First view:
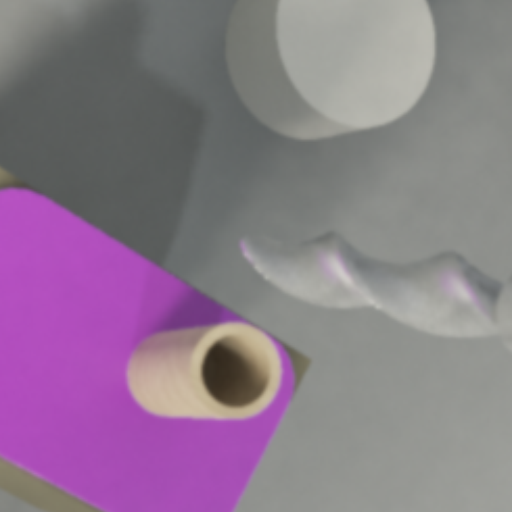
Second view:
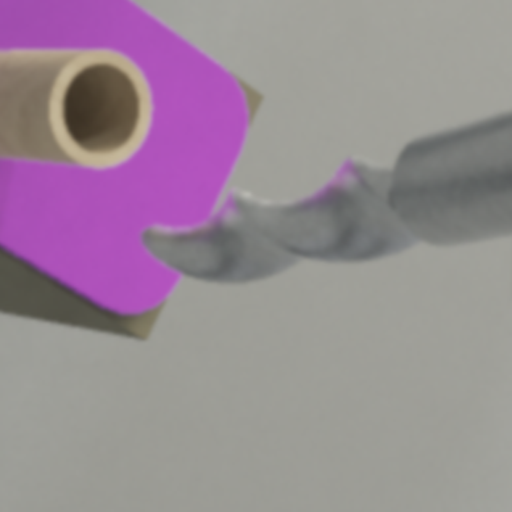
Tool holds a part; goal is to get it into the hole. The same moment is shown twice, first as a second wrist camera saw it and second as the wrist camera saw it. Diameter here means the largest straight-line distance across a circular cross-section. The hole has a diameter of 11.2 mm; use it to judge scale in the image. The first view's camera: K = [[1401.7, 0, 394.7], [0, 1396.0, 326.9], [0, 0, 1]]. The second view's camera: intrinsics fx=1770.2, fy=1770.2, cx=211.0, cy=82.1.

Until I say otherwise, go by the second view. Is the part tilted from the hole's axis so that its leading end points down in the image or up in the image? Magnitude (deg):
Down, 10°

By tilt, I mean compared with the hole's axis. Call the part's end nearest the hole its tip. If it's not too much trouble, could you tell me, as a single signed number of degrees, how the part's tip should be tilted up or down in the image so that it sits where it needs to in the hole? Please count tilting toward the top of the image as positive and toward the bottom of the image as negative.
+10°

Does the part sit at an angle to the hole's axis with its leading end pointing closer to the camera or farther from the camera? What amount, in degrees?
Farther, 10°

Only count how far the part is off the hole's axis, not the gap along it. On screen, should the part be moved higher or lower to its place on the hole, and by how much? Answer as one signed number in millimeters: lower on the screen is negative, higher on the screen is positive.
+15.8 mm

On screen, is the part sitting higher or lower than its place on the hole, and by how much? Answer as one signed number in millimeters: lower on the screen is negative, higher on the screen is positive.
-15.8 mm

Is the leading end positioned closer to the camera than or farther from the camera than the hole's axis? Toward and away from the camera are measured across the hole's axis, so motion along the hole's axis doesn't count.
Farther
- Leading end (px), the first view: [269, 255]
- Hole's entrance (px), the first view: [236, 370]
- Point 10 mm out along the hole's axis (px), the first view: [260, 369]
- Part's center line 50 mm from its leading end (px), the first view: [495, 302]
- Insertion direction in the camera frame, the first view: [-0.45, 0.04, 0.89]
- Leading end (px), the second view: [178, 250]
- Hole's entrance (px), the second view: [101, 108]
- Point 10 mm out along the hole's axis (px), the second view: [145, 110]
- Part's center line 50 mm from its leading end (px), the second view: [403, 198]
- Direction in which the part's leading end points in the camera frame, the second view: [-0.42, 0.18, 0.89]
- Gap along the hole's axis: 16.3 mm
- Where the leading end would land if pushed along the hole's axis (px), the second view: [106, 238]
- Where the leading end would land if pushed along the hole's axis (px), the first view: [229, 265]

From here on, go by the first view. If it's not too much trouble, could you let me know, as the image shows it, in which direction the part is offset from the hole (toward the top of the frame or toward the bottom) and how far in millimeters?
Toward the top of the frame, 15.9 mm

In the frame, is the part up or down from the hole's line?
It's up from the line in the frame.
